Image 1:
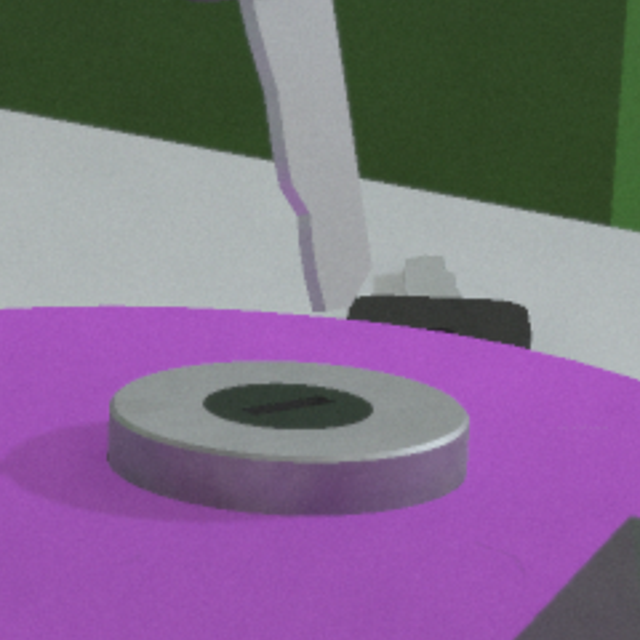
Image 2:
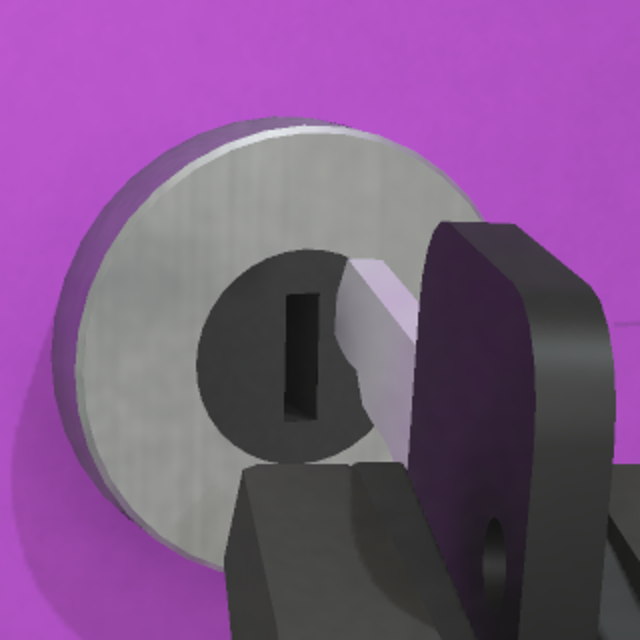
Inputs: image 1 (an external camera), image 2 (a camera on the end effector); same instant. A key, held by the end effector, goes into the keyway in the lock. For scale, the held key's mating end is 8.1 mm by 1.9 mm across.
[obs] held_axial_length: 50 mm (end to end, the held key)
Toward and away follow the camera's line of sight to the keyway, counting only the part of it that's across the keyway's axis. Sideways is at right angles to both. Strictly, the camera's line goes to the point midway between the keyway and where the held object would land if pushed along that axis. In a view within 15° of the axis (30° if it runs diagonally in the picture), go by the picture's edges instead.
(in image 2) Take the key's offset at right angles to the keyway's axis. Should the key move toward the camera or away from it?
away

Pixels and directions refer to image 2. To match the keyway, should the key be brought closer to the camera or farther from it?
Farther

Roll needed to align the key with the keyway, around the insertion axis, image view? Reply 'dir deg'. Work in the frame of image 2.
ccw 2

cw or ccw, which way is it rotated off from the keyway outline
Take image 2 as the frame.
cw

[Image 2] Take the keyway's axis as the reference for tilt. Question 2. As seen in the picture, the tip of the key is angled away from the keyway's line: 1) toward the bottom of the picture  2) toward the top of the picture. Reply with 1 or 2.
2

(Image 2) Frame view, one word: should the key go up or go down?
down

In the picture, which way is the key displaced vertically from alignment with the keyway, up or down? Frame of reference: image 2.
Up

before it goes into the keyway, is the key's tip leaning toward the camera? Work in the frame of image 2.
no

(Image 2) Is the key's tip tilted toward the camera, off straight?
No.
